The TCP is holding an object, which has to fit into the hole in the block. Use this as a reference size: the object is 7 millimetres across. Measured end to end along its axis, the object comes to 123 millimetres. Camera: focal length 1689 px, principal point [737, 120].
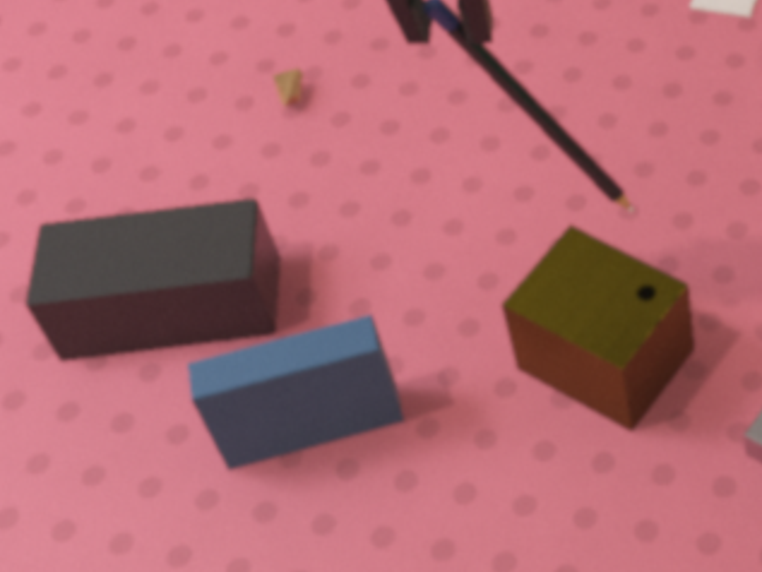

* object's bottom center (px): [632, 211]
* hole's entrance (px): [646, 292]
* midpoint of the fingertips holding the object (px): [450, 32]
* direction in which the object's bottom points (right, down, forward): [0.50, 0.59, 0.64]
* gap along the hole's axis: 36.5 mm
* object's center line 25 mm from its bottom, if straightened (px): [627, 168]
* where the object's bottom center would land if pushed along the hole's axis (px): [640, 269]
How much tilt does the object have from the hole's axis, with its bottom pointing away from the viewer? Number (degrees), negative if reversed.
-6
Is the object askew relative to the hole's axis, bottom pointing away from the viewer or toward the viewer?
toward
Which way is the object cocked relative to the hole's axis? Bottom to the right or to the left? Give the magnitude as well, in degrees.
27 degrees right
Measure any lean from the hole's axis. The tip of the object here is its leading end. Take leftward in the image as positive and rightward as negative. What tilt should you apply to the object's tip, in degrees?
27°
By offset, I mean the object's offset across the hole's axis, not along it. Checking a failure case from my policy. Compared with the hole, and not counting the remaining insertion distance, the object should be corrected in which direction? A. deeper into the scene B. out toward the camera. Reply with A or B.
B
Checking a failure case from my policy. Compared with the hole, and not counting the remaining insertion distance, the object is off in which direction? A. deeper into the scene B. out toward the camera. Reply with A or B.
A
